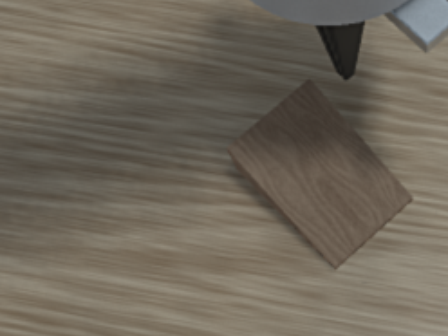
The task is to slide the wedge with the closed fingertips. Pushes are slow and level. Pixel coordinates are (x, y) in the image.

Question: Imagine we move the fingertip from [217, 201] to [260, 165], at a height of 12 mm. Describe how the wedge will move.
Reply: It slides, and turns clockwise by about 10° (seen from above).
